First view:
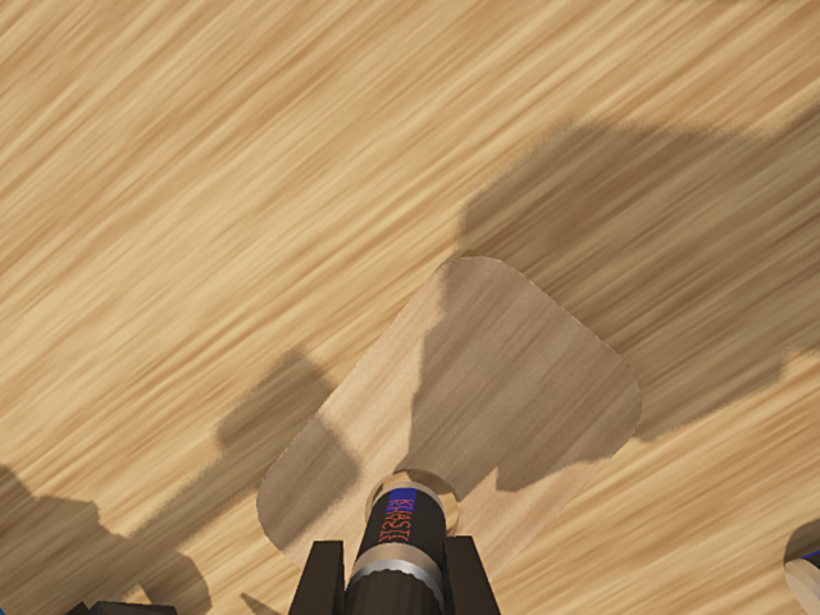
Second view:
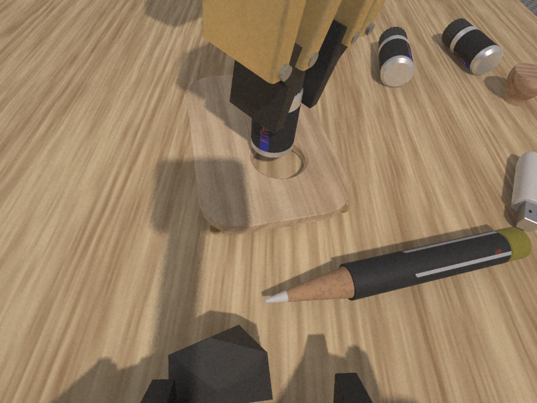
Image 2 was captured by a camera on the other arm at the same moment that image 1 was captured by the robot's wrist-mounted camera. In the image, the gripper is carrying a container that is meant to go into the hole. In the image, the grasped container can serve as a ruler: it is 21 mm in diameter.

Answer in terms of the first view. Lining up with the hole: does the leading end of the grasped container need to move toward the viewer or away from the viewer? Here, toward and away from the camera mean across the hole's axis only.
away

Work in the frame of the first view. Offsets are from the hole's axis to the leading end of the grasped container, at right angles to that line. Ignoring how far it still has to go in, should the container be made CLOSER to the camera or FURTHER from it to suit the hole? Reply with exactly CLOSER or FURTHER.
FURTHER

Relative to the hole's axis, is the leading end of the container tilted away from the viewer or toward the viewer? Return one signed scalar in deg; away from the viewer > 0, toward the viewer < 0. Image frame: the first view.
0

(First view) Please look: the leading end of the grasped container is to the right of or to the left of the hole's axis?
left

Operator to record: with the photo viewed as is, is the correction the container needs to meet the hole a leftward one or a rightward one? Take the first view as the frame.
Rightward
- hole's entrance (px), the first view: (413, 516)
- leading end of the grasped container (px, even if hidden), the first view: (409, 513)
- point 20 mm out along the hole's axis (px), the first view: (407, 564)
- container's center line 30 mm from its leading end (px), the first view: (395, 596)
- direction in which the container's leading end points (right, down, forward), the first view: [0.10, -0.09, 0.99]
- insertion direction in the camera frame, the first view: [0.10, -0.08, 0.99]
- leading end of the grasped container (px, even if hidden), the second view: (271, 145)
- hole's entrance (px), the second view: (279, 156)
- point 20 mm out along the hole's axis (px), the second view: (283, 126)
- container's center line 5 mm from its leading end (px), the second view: (272, 137)
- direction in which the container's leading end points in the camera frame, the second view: [-0.07, 0.58, 0.81]
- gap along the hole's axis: 5.7 mm
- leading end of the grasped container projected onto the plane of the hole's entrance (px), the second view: (271, 153)
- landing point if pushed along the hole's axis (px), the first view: (411, 501)
